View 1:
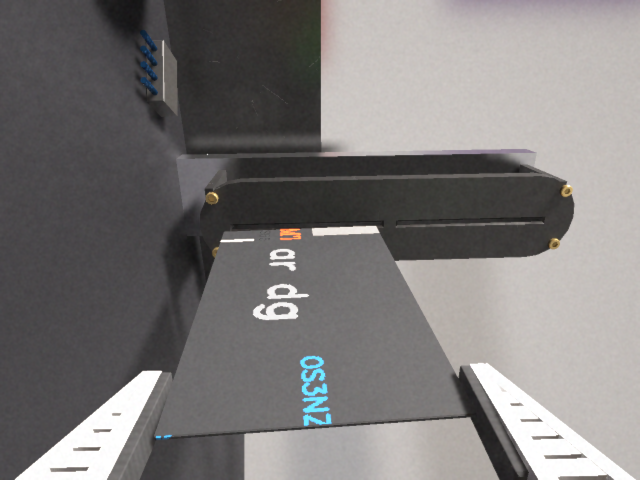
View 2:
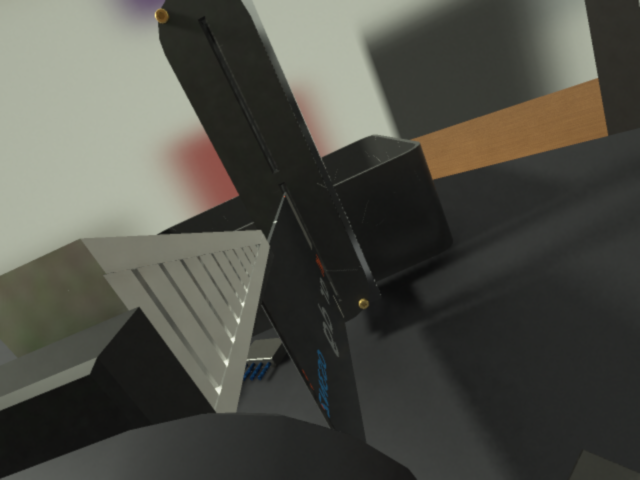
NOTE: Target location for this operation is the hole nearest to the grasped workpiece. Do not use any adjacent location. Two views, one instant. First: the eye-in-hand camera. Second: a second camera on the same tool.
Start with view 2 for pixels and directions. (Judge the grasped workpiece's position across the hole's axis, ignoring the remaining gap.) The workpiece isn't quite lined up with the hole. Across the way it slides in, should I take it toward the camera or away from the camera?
toward
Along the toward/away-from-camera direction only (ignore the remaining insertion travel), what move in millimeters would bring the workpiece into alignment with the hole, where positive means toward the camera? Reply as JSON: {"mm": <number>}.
{"mm": 2.1}
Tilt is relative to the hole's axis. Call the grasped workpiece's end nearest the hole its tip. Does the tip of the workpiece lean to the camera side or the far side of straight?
It leans to the far side, by 2°.
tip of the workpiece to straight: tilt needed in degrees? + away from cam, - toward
-2°
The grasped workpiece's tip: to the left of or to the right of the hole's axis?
Right
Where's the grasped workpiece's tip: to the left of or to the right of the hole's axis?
Right
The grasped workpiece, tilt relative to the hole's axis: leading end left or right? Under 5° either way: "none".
none
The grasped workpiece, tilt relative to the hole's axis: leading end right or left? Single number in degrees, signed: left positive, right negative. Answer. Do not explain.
0
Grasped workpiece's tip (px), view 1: (300, 229)
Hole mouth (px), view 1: (307, 226)
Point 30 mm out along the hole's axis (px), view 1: (309, 262)
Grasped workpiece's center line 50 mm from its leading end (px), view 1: (308, 307)
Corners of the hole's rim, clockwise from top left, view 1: (234, 226), (379, 222), (379, 226), (234, 229)
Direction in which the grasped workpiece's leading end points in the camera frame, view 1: [-0.08, -0.41, 0.91]
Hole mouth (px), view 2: (311, 245)
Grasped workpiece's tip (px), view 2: (314, 253)
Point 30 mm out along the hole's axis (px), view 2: (311, 277)
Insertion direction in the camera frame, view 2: [-0.03, -0.33, 0.94]
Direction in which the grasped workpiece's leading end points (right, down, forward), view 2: [-0.04, -0.30, 0.95]
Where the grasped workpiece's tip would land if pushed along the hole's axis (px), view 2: (314, 250)
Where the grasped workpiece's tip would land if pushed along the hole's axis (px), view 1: (300, 226)
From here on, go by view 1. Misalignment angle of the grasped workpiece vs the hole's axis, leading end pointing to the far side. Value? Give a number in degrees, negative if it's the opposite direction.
-1
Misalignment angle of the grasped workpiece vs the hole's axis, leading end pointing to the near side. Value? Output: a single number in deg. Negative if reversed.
+1
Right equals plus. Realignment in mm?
2.4 mm
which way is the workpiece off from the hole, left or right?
left
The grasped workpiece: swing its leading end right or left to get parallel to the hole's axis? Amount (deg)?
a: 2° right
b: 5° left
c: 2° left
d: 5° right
a
